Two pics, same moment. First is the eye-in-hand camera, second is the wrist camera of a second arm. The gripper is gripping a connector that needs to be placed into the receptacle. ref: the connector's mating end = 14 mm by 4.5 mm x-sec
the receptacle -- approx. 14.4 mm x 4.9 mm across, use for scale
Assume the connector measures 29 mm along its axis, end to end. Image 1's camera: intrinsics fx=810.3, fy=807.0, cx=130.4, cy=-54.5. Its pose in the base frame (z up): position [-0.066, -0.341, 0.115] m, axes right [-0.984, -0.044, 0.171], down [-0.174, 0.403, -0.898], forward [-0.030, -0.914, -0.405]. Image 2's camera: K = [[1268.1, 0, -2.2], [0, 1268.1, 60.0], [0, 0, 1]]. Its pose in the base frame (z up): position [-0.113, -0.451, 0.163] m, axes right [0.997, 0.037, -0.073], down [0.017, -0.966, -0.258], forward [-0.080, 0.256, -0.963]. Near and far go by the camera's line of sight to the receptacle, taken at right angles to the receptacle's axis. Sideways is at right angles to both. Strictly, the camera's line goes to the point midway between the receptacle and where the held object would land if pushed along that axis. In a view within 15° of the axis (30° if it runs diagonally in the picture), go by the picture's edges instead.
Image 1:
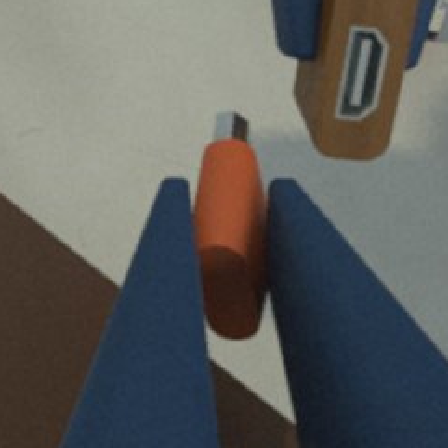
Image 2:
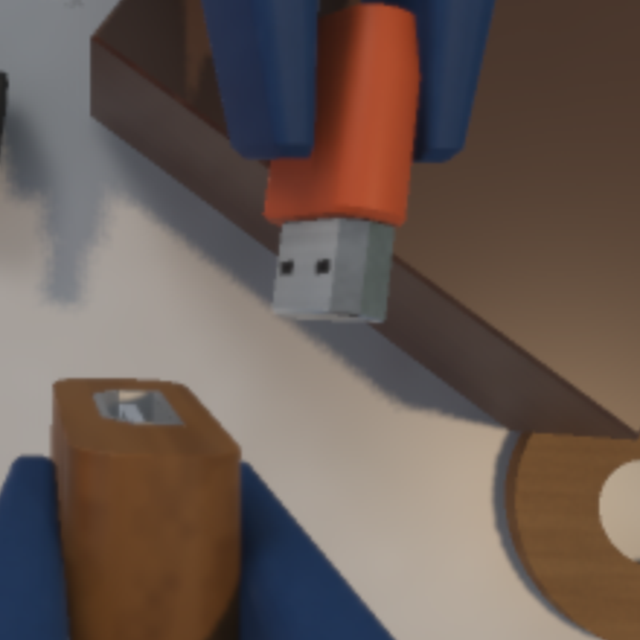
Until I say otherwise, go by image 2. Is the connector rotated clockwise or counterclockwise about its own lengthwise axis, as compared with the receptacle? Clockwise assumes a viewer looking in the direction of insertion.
Counterclockwise
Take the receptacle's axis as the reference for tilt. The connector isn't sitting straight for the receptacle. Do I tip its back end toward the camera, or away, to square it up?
Toward
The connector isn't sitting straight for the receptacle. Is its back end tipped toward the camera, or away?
Away
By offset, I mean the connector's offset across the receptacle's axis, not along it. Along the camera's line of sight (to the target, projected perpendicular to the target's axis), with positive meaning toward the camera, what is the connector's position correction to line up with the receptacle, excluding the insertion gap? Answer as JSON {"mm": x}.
{"mm": 15}
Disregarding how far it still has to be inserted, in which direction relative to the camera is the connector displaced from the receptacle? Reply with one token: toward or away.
away
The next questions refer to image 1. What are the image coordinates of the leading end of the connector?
(240, 148)
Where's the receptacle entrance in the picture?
(362, 74)
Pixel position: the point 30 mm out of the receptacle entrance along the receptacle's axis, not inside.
(426, 173)
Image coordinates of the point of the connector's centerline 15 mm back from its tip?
(234, 214)
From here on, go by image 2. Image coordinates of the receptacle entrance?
(133, 406)
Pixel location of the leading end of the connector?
(319, 317)
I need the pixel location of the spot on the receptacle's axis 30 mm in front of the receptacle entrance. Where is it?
(139, 56)
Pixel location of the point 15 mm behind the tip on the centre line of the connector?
(337, 162)
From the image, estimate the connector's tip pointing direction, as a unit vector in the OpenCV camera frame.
[-0.18, 0.96, -0.24]
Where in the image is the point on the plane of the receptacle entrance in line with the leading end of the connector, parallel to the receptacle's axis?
(319, 389)
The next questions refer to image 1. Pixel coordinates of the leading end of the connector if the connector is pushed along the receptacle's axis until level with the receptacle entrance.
(235, 128)
